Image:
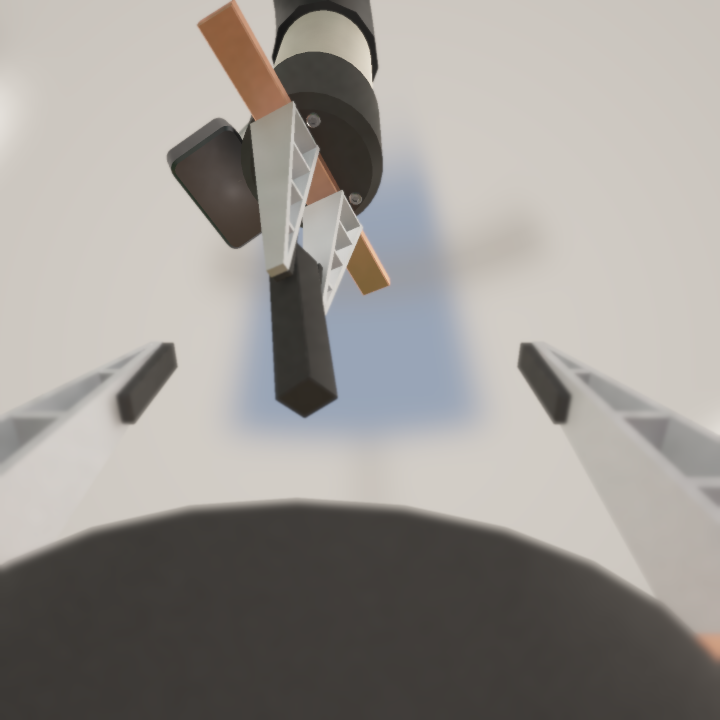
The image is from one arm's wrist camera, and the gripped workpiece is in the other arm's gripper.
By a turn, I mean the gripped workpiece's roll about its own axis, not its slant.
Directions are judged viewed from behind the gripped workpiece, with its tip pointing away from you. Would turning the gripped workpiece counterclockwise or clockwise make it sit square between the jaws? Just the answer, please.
Counterclockwise
